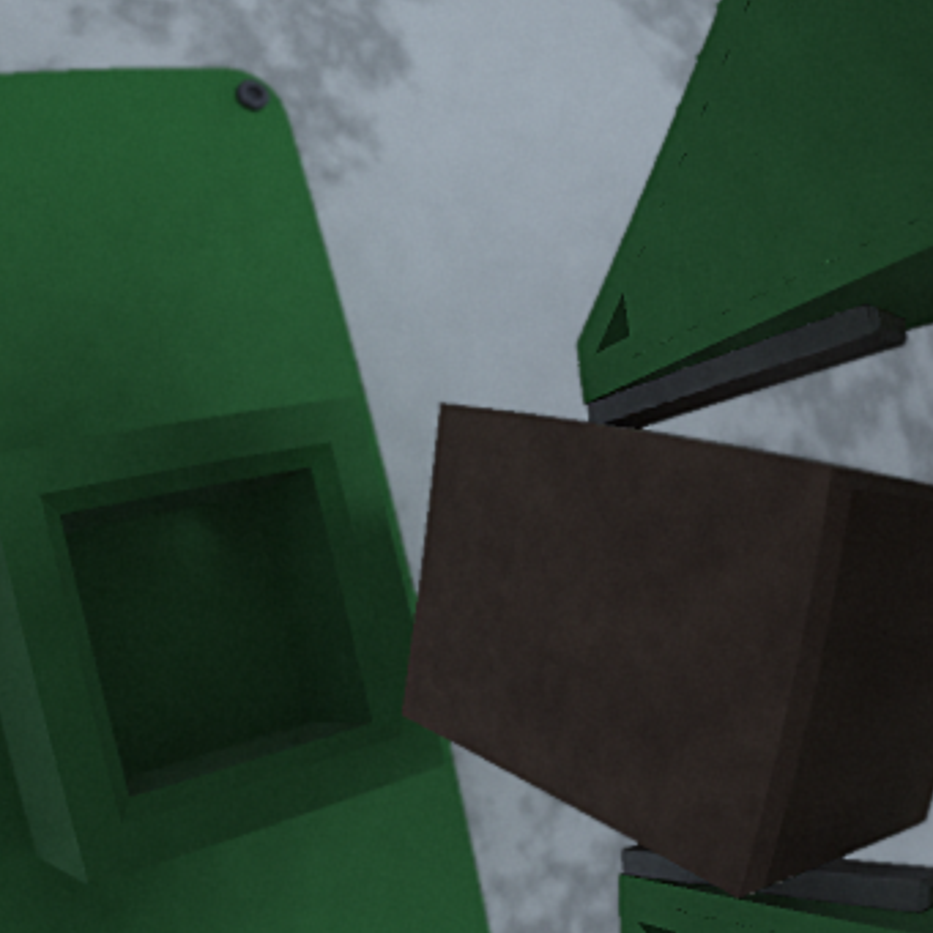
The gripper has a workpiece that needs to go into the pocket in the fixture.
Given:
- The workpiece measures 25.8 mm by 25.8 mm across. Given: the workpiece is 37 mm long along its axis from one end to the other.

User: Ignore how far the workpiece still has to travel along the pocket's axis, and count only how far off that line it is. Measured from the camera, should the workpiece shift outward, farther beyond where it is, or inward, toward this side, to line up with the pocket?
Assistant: Inward

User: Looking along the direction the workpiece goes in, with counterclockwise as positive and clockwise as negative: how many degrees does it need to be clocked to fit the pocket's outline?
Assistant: 11°

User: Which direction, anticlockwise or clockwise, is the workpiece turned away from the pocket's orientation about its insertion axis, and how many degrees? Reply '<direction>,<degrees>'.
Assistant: clockwise,11

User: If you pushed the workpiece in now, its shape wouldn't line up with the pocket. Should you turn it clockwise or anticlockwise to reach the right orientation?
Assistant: Turn it anticlockwise.

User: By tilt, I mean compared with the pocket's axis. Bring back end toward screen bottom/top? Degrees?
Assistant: Toward screen top, 20°
